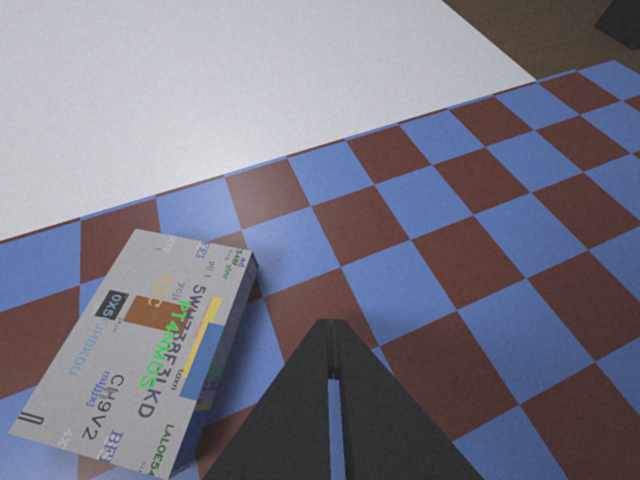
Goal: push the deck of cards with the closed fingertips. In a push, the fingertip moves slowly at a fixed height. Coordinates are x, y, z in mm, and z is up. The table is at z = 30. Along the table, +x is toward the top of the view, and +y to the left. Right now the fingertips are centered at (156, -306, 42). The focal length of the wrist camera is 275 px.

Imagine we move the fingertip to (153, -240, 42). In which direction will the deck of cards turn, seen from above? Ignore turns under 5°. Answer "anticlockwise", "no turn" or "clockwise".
no turn
